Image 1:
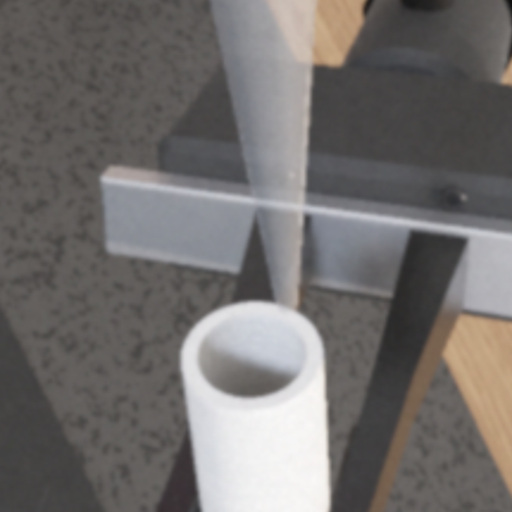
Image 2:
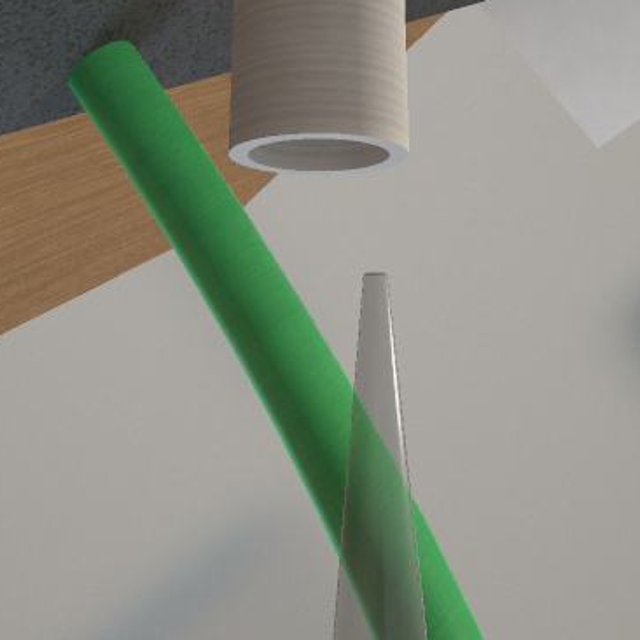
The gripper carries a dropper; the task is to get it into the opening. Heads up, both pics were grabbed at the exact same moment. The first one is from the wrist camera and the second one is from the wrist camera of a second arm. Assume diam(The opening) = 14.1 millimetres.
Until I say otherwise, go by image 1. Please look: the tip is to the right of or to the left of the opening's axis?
right

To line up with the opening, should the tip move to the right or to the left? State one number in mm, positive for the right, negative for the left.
-4.8

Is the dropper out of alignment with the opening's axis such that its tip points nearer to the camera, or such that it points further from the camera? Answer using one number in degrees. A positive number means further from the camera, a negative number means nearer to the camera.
1

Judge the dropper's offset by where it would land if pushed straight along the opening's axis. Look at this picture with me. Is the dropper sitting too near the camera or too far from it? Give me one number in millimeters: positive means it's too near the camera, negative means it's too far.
+3.3 mm

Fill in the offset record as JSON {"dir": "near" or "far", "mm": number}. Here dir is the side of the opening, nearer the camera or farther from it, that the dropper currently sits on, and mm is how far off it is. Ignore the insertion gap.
{"dir": "near", "mm": 3.3}

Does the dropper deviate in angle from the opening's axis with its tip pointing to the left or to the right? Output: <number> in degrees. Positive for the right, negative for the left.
1
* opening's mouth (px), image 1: [251, 354]
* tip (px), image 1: [287, 305]
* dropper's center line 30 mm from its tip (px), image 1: [271, 100]
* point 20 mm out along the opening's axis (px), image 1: [241, 235]
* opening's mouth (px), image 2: [318, 156]
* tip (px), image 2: [375, 273]
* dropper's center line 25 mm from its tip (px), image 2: [378, 557]
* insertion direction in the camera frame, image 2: [0.00, -0.96, 0.28]
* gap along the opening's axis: 11.4 mm
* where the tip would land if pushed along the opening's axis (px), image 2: [373, 160]
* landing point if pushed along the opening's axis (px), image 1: [291, 371]

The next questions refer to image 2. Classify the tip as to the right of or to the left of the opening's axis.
right
